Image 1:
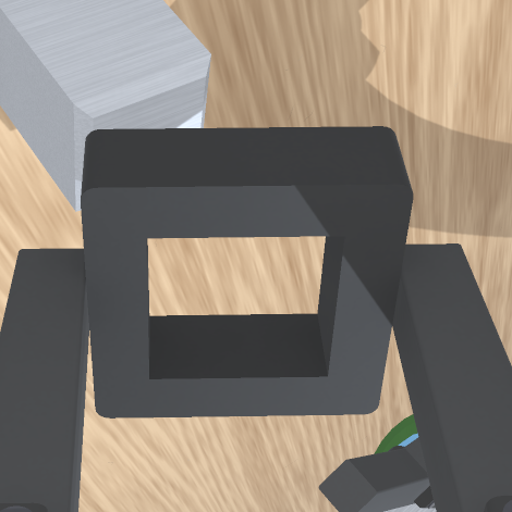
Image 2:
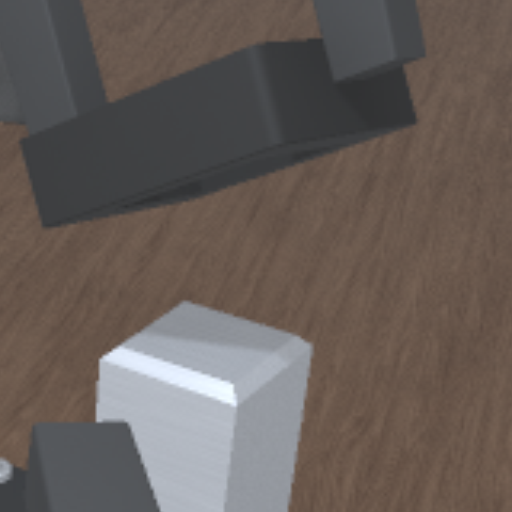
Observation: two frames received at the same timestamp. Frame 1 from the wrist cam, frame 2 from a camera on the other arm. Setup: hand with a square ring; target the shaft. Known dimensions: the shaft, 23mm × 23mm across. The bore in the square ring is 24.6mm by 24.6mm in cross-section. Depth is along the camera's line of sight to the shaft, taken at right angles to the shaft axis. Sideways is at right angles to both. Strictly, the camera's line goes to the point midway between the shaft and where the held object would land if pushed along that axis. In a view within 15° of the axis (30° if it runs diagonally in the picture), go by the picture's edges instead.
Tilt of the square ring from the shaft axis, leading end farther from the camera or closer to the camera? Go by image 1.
Farther

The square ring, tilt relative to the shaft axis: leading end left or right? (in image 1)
Right

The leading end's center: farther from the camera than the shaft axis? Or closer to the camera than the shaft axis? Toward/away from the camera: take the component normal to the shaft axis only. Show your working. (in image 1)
Image 1: leading end at (236, 249), shaft at (148, 143)
Image 2: leading end at (229, 176), shaft at (207, 340)
Let g be the gap along the axis, d the offset away from image 1's camera, and s the offset to the right in image 1
s ≈ 0.5 mm
In image 1 it looks 19.0 mm out along the axis: 0.8 g + 0.6 d = 19.0
In image 2 it looks 23.5 mm out along the axis: 0.89 g - 0.46 d + 0.01 s = 23.5
Solving: g = 25.3 mm, d = -2.1 mm
Answer: Closer

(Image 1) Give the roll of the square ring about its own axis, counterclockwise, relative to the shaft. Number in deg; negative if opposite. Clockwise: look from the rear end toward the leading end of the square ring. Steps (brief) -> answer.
Across its leading end, its midline runs from (92, 250) to (379, 247)
Matched to the shaft, that would run from (92, 250) to (379, 247)
So it's rolled about 0°
Answer: 0
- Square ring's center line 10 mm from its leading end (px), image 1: (240, 295)
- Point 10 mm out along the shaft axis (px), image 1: (182, 186)
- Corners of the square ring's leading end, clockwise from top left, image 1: (84, 128), (397, 124), (364, 350), (99, 354)
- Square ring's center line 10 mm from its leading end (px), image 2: (211, 108)
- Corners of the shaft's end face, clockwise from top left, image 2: (119, 346), (185, 301), (296, 335), (232, 384)
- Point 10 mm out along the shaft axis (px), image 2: (214, 280)
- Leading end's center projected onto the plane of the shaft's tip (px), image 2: (211, 334)
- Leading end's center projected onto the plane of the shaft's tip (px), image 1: (145, 134)

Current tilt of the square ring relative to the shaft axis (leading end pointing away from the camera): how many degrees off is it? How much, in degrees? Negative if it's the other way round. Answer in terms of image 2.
-26

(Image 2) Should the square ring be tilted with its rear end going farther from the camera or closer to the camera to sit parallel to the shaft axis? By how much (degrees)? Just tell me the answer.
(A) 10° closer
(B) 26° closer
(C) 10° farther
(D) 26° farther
B
